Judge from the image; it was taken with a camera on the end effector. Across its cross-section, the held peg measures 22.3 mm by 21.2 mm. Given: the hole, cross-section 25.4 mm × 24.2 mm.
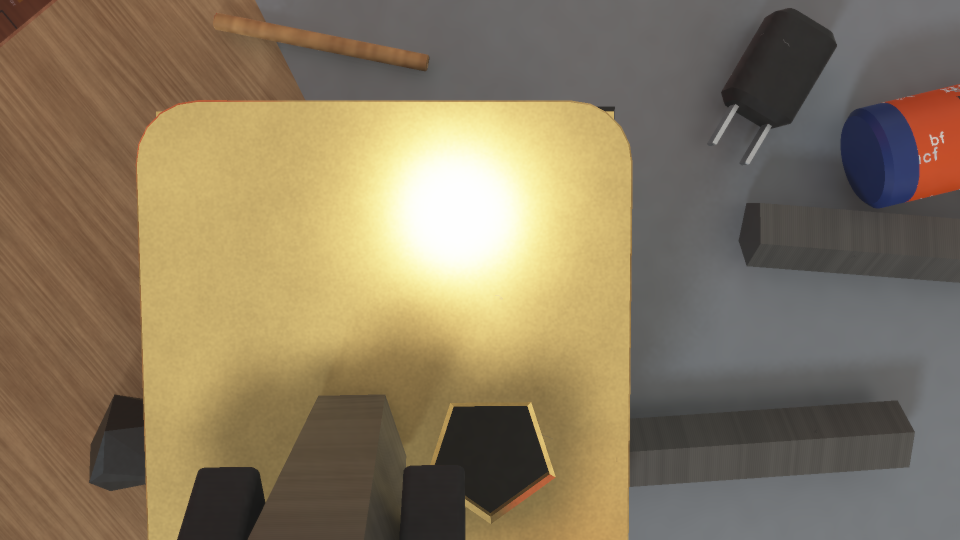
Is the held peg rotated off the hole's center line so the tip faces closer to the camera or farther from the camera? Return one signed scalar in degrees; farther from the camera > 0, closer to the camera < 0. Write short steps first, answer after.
Tip at (352, 439)
50 mm back along its center line: (330, 527)
If it were straight, that would be at (314, 527)
The difference has a component of 2.2 px closer to the camera
At about 6.4 px/mm, that's 2.2 / 6.4 = 0.3 mm
Its tail end leans asin(0.3 / 50) = 0° that way
Final answer: 0
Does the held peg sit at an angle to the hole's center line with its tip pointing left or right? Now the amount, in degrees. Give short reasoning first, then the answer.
Tip at (352, 439)
50 mm back along its center line: (330, 527)
If it were straight, that would be at (314, 527)
The difference has a component of 15.7 px right
At about 6.59 px/mm, that's 15.7 / 6.59 = 2.4 mm
Its tail end leans asin(2.4 / 50) = 3° that way, so its tip points left
Final answer: Left, 3 degrees
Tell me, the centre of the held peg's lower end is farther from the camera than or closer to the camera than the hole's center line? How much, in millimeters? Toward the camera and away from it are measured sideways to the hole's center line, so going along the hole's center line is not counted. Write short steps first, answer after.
Tip at (352, 439), hole at (490, 457)
Gap along the axis ≈ 3.0 mm
Pushed straight in, it lands at (354, 436)
Its miss has a component of 3.2 px closer to the camera
Scale that way ≈ 4.63 px/mm
Offset = 3.2 / 4.63 = 0.7 mm
Final answer: Closer, 0.7 mm
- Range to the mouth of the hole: 19.4 cm
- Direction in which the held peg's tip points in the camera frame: [-0.07, -0.08, 0.99]
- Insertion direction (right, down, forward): [-0.03, -0.08, 1.00]
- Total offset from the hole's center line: 29.3 mm
